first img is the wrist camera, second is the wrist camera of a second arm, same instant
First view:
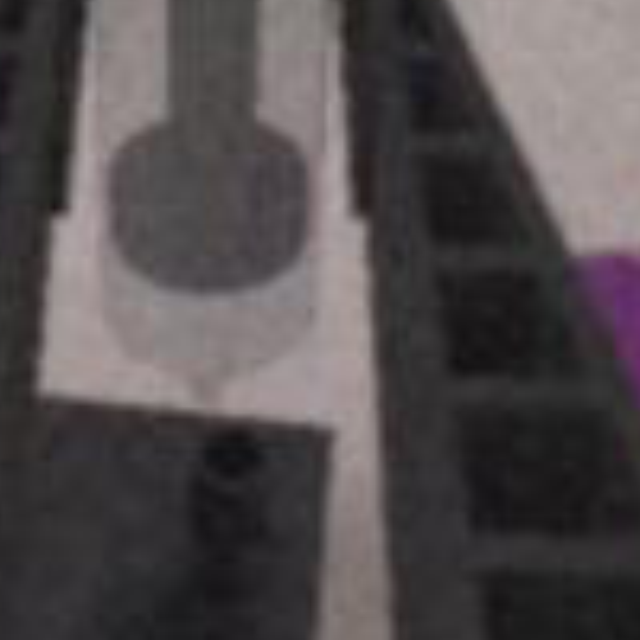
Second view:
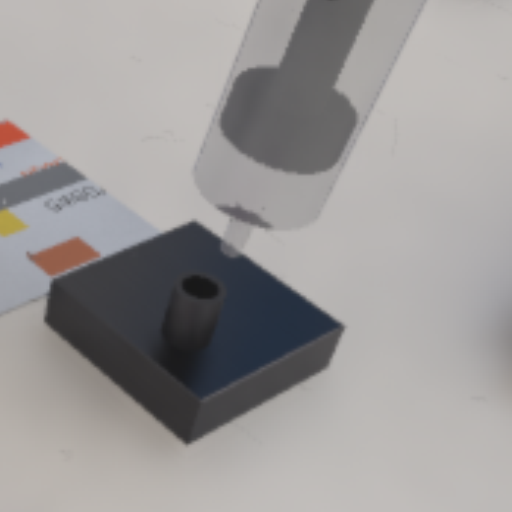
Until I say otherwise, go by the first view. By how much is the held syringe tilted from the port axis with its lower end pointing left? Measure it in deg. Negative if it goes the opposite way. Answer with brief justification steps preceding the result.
Lower end at (207, 393)
30 mm back along its center line: (210, 152)
If it were straight, that would be at (221, 171)
The difference has a component of 12.2 px left
At about 11.2 px/mm, that's 12.2 / 11.2 = 1.1 mm
Its top leans asin(1.1 / 30) = 2° that way, so its lower end points right
So: -2

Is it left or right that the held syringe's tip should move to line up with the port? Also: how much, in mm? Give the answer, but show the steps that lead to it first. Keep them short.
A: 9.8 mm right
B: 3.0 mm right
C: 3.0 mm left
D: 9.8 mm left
Lower end at (207, 393), port at (233, 453)
Gap along the axis ≈ 7.1 mm
Pushed straight in, it lands at (204, 439)
Its miss has a component of 30.6 px left
Scale that way ≈ 10.08 px/mm
Offset = 30.6 / 10.08 = 3.0 mm
So: B

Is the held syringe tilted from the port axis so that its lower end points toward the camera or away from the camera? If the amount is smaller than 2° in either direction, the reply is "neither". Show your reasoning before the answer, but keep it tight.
Lower end at (207, 393)
30 mm back along its center line: (210, 152)
If it were straight, that would be at (221, 171)
The difference has a component of 19.7 px away from the camera
At about 7.83 px/mm, that's 19.7 / 7.83 = 2.5 mm
Its top leans asin(2.5 / 30) = 5° that way, so its lower end points toward the camera
So: Toward

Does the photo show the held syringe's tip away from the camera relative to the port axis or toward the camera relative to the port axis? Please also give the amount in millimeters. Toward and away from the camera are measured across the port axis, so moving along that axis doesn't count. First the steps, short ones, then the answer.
The first view: lower end at (207, 393), port at (233, 453)
The second view: lower end at (229, 250), port at (200, 287)
Let g be the gap along the axis, d the offset away from the first view's camera, and s the offset to the right in the first view
s ≈ -3.0 mm
In the first view it looks 5.5 mm out along the axis: 0.62 g + 0.78 d + 0.01 s = 5.5
In the second view it looks 6.9 mm out along the axis: 0.82 g - 0.3 d - 0.49 s = 6.9
Solving: g = 7.1 mm, d = 1.4 mm
So: Away, 1.4 mm
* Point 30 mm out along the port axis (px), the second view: (249, 124)
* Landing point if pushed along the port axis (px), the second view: (218, 285)
